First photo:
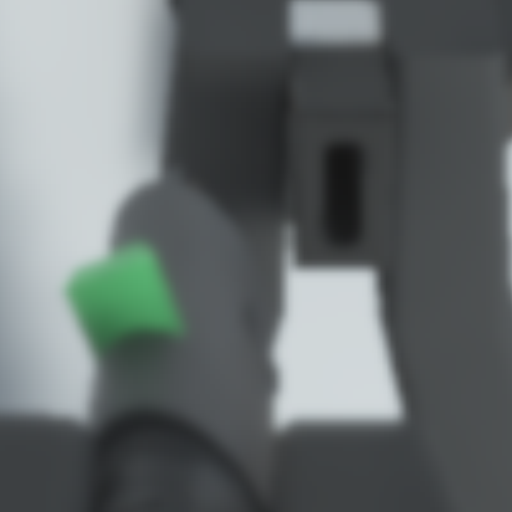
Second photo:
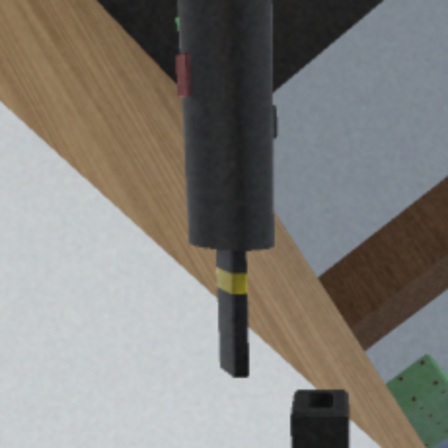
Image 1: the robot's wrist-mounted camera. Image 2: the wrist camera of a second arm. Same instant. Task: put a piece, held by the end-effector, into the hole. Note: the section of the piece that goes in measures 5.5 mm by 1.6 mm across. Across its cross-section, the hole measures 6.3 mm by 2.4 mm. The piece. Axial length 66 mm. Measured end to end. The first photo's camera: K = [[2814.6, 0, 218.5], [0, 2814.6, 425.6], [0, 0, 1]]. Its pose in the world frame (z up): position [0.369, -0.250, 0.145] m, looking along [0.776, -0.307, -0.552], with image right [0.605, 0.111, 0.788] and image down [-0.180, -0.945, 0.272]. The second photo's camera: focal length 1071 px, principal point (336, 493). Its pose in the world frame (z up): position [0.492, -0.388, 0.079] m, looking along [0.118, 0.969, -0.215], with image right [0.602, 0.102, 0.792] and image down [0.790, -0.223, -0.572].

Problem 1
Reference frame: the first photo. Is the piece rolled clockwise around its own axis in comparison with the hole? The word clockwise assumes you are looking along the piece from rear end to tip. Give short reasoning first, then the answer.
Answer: Across its tip, its midline runs from (178, 216) to (205, 207)
Matched to the hole, that would run from (178, 211) to (206, 212)
So it's rolled about 21° counterclockwise
Answer: No
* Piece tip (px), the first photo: (192, 211)
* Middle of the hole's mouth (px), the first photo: (342, 194)
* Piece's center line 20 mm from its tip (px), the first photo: (188, 352)
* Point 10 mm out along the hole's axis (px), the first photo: (349, 258)
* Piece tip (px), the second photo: (234, 372)
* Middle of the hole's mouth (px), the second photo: (320, 400)
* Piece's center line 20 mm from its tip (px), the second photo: (228, 155)
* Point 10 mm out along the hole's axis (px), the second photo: (320, 297)
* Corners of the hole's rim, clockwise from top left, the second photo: (309, 392), (332, 392), (332, 408), (307, 408)
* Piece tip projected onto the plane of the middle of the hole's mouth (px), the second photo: (235, 400)
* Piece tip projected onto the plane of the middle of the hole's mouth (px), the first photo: (193, 194)
